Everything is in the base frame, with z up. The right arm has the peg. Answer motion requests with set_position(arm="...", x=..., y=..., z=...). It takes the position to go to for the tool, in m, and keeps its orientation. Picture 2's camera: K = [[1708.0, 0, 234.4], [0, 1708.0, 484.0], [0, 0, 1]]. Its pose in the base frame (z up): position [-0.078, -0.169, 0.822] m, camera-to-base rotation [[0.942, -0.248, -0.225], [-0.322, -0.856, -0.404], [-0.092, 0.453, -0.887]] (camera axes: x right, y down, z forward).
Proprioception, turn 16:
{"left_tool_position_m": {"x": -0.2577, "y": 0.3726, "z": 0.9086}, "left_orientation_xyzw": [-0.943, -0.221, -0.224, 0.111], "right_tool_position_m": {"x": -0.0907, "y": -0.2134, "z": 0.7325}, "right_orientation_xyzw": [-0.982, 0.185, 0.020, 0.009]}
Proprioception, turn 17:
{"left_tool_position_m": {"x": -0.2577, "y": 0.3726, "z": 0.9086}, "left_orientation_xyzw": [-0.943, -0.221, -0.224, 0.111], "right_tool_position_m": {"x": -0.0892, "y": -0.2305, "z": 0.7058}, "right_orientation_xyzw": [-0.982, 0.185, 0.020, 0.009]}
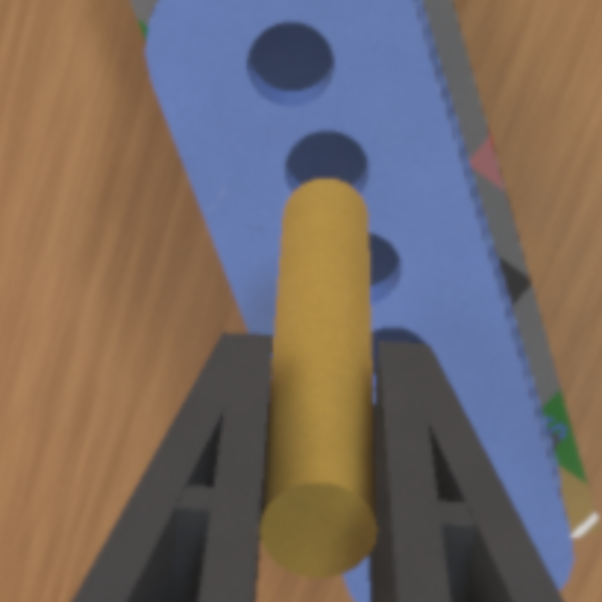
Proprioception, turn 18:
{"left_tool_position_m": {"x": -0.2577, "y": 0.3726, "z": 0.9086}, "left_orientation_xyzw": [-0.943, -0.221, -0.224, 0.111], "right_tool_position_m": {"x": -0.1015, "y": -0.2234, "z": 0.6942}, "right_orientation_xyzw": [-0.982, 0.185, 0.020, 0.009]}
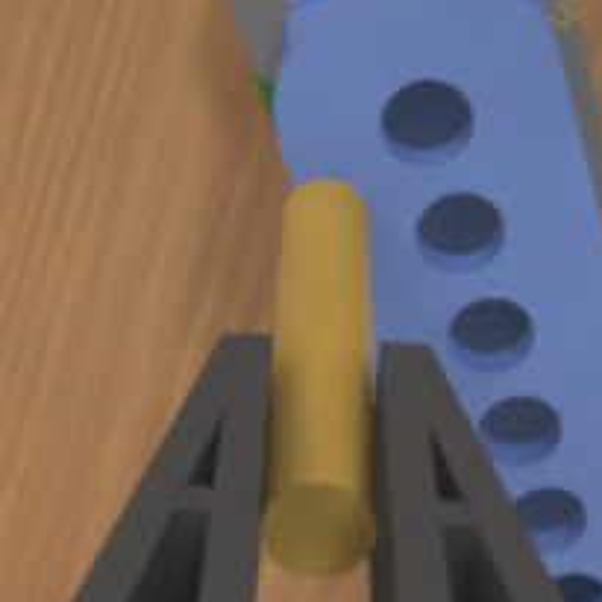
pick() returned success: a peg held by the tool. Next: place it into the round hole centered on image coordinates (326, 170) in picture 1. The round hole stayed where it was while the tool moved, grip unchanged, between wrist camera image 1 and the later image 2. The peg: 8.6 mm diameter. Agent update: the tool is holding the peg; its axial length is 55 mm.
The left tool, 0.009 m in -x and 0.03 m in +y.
set_position(arm="left", x=-0.2667, y=0.4026, z=0.9086)

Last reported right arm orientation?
[-0.982, 0.185, 0.020, 0.009]
